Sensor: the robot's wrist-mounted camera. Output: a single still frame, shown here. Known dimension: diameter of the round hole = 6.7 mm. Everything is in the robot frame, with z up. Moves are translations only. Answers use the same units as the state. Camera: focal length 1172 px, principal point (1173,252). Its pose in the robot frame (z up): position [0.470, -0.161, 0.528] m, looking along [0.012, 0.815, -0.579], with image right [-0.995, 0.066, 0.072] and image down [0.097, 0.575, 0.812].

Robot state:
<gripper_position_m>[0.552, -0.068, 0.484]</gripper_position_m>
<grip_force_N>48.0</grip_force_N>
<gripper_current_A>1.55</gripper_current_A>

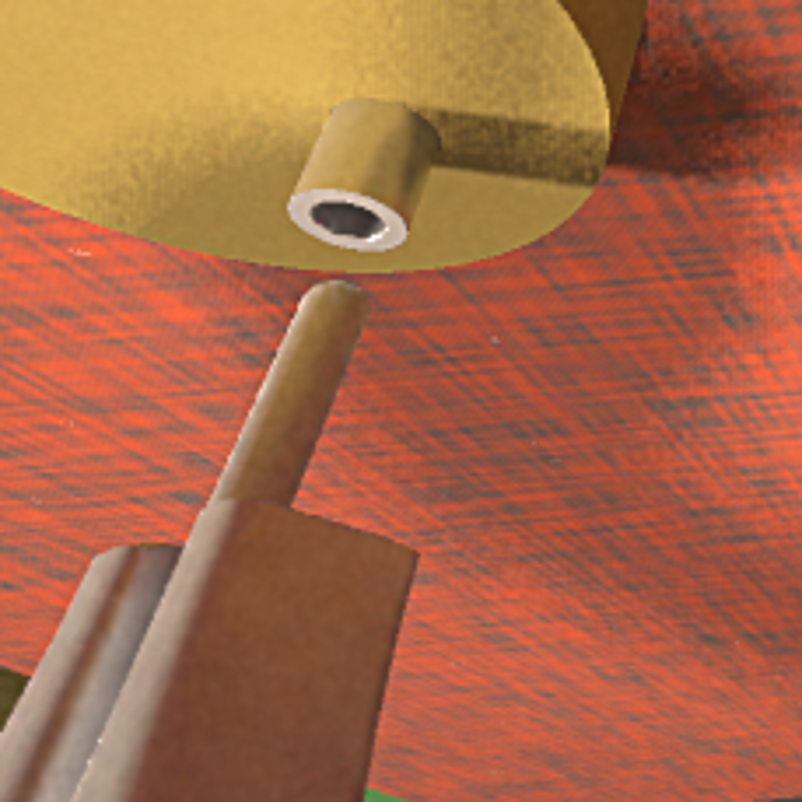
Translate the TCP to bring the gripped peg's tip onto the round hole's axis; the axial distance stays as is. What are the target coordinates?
[0.554, -0.068, 0.484]
